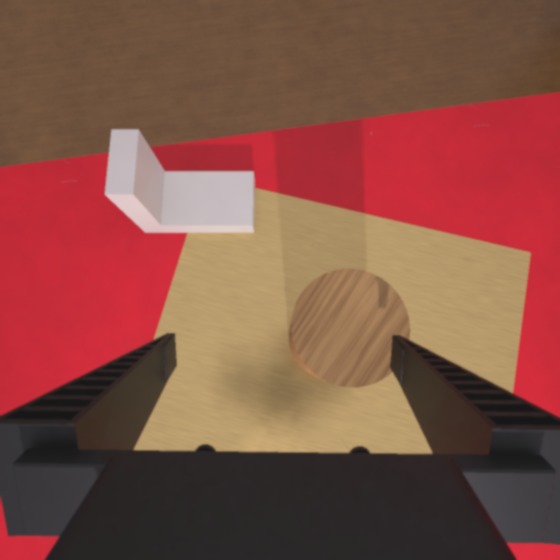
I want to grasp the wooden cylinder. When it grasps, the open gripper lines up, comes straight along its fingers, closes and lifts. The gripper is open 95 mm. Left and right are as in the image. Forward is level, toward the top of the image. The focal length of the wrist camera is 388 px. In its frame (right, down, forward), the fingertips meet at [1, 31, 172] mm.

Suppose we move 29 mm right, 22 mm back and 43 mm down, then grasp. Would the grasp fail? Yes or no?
Yes

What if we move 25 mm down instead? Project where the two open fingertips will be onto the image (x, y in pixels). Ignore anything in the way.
[189, 350] and [377, 352]

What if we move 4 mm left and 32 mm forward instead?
[172, 279] and [379, 281]

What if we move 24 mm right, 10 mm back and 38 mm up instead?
[215, 375] and [494, 378]

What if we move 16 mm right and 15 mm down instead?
[218, 350] and [415, 352]

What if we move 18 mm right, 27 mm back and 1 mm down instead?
[216, 412] and [436, 415]

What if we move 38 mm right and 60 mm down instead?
[266, 352] and [427, 354]

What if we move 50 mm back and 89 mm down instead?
[209, 432] and [357, 434]

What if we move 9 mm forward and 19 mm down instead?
[187, 333] and [379, 335]
